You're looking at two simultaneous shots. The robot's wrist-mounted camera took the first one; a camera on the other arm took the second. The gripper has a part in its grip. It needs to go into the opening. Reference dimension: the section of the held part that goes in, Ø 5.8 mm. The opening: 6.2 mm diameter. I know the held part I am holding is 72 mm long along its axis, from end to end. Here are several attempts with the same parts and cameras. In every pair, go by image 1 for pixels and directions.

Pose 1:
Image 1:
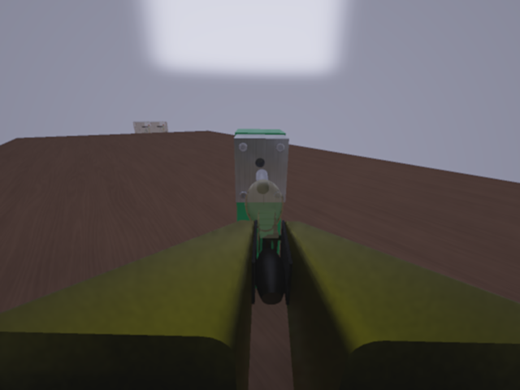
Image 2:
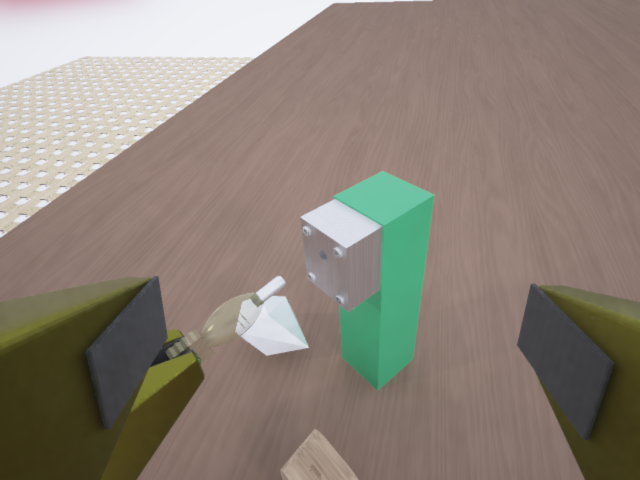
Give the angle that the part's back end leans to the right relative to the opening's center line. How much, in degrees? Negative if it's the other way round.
0

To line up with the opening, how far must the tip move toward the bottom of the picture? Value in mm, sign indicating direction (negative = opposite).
-0.1

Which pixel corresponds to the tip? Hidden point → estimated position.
[261, 173]

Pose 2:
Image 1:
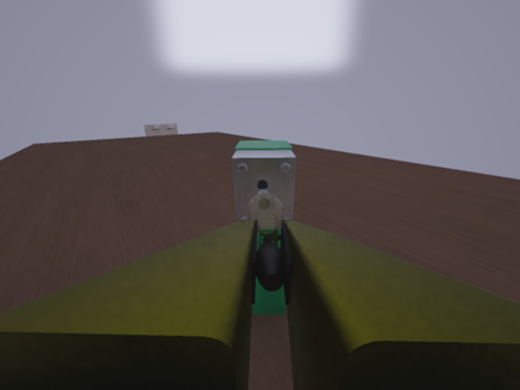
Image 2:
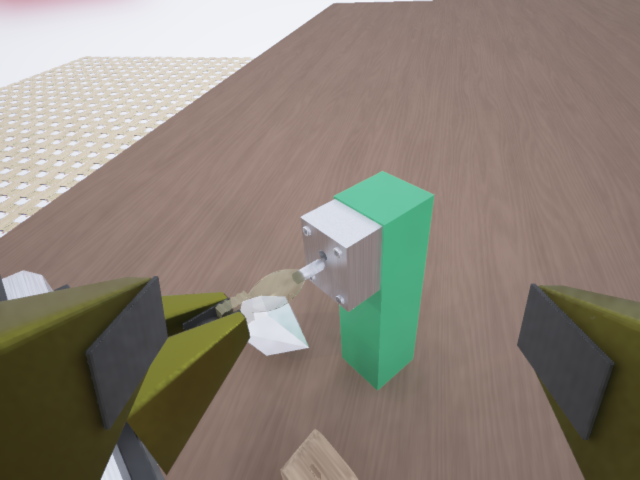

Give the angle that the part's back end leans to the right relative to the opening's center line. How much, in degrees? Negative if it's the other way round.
1

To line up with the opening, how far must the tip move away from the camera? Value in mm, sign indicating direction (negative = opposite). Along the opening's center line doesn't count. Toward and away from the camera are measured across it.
-4.5

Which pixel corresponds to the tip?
[263, 193]

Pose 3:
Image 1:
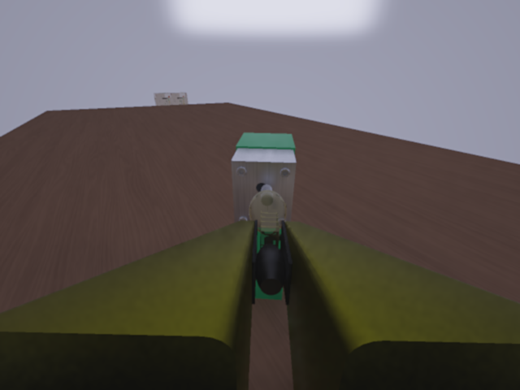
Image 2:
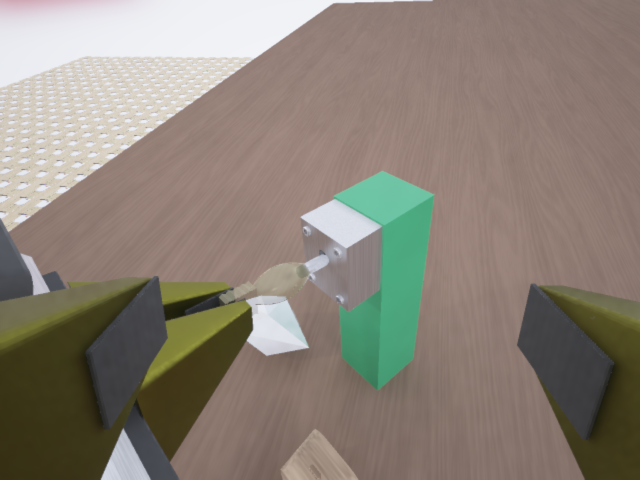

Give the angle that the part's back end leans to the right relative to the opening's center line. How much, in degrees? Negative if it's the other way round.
2

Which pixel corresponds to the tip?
[266, 188]

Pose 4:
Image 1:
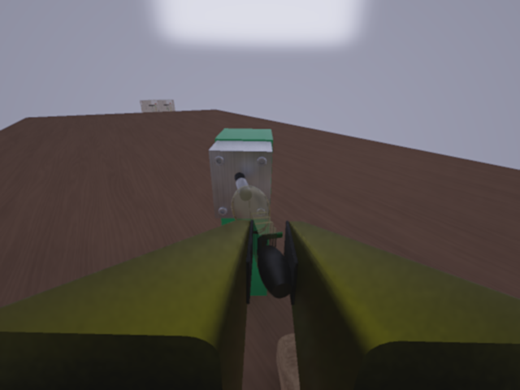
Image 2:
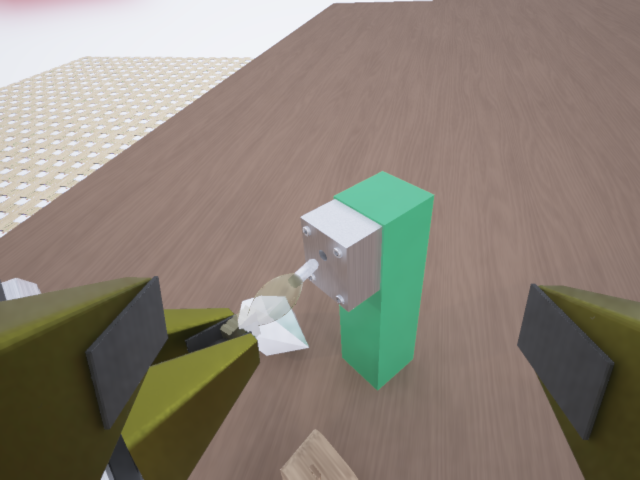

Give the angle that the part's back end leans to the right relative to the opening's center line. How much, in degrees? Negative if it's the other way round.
13

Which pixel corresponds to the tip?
[240, 182]

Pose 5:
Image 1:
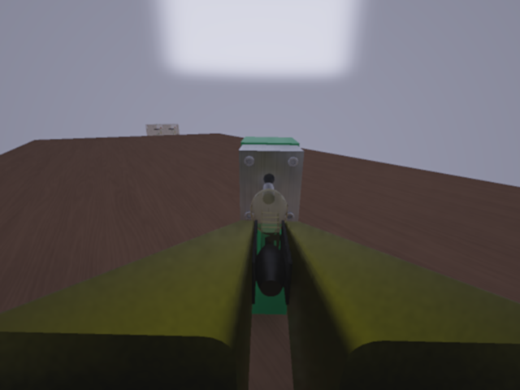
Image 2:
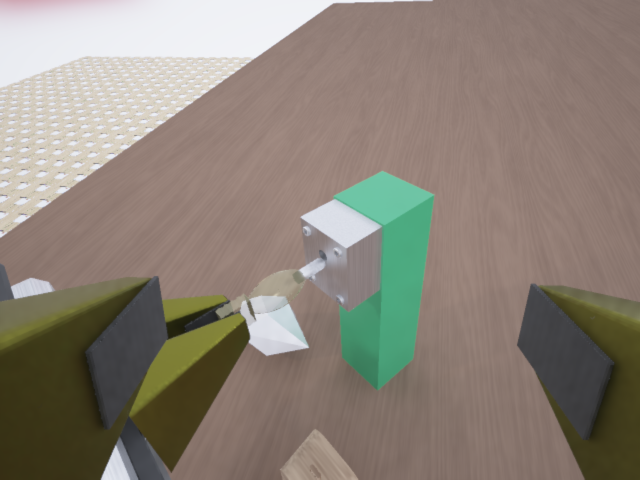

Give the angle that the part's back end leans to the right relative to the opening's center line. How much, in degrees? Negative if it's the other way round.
-1

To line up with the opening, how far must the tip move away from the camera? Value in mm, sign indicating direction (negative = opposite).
-4.4

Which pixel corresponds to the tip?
[268, 186]
